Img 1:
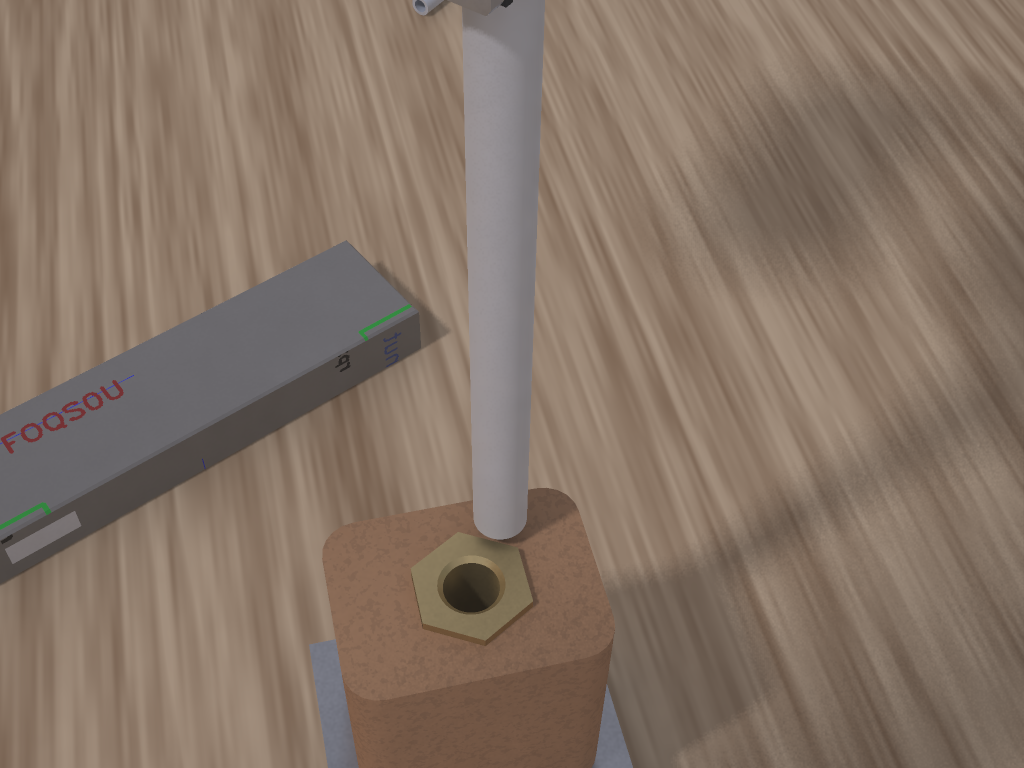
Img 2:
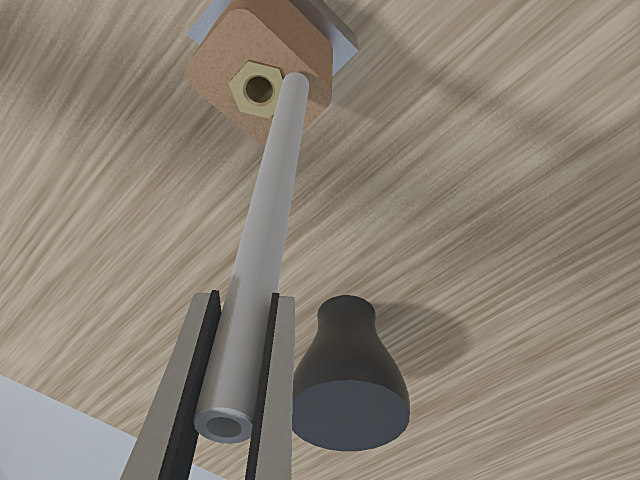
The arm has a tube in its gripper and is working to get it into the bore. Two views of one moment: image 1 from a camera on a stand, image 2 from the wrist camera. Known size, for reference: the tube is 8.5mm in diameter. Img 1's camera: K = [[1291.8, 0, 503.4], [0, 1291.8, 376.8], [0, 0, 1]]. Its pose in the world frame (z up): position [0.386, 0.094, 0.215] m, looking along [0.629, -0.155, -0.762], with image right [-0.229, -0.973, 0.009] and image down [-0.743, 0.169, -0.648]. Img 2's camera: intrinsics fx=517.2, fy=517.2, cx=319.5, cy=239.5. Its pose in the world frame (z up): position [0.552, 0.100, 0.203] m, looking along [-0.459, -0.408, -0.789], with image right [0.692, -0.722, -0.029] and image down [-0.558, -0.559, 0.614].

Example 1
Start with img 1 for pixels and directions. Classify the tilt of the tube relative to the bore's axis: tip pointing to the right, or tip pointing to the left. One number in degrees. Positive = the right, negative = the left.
0
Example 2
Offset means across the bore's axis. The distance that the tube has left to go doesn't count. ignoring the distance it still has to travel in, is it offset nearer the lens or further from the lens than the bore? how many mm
further from the lens, 11.4 mm
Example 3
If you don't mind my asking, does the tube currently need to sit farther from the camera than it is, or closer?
closer
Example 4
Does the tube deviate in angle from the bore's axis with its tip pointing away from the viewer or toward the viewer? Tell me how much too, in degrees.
away, 1°
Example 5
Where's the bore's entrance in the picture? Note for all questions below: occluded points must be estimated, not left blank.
(471, 584)
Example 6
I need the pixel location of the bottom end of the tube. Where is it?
(500, 516)
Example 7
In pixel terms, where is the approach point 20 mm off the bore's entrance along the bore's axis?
(469, 510)
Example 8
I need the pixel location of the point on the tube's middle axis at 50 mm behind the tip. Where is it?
(501, 301)
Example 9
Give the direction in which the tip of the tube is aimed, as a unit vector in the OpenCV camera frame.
[-0.01, 0.64, 0.77]
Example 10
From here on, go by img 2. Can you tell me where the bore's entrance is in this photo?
(258, 90)
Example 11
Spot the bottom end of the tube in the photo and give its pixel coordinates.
(295, 85)
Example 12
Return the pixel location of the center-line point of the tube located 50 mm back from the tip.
(279, 165)
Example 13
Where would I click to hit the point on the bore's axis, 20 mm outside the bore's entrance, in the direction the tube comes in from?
(250, 117)
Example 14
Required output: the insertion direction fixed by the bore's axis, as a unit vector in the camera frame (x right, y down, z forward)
[0.03, -0.61, 0.79]
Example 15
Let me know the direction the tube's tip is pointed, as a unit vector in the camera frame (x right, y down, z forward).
[0.04, -0.62, 0.79]
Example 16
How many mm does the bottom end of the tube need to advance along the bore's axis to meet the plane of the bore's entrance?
1.6 mm
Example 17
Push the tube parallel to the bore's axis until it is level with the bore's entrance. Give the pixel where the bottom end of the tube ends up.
(296, 83)
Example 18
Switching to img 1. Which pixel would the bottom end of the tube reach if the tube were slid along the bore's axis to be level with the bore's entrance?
(500, 522)
